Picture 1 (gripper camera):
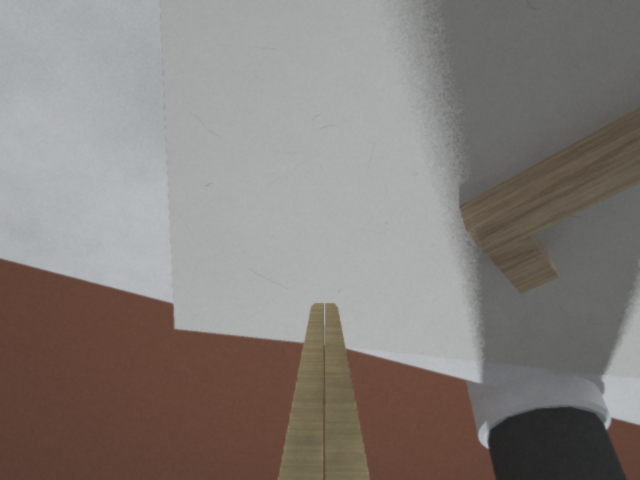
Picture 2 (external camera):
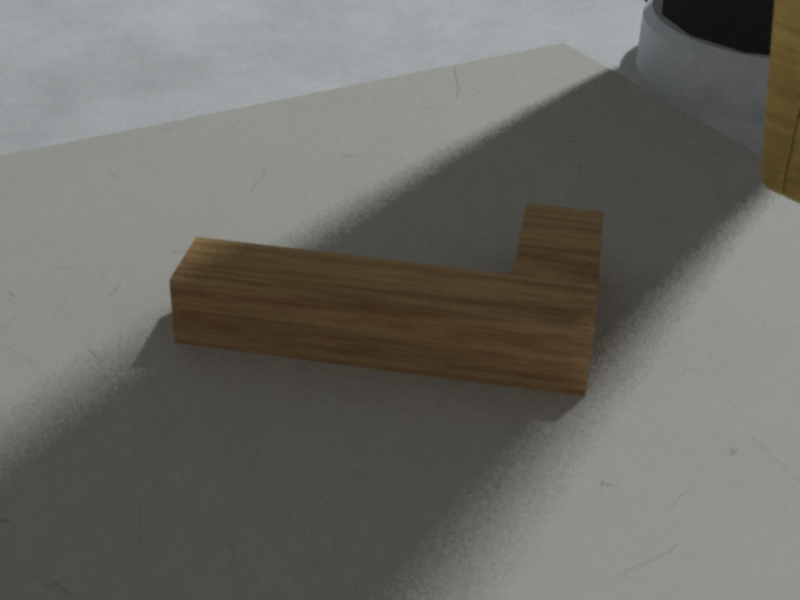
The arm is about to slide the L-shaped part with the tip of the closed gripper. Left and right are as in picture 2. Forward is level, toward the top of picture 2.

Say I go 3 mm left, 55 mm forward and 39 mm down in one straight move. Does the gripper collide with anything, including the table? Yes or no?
No
